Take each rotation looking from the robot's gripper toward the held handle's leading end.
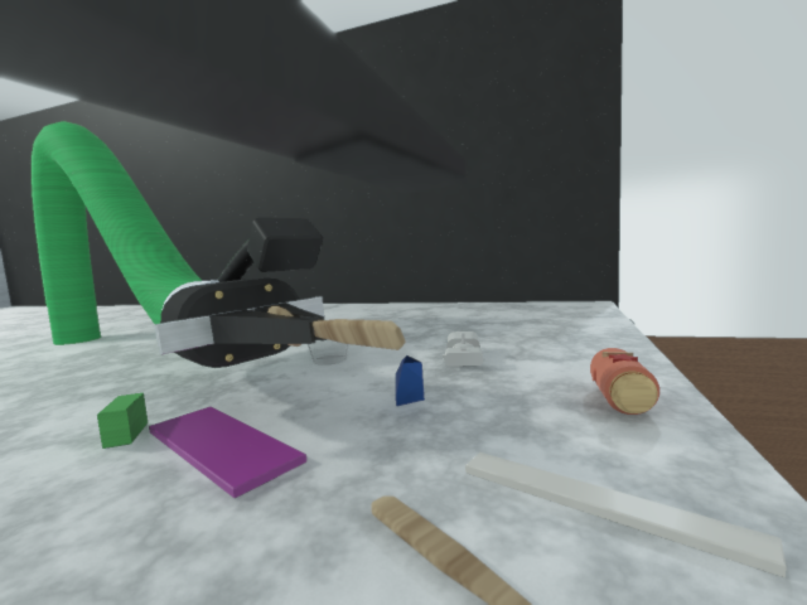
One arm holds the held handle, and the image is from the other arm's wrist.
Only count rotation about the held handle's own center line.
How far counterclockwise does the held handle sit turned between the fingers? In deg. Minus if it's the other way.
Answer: -18
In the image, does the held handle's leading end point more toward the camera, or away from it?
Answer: toward
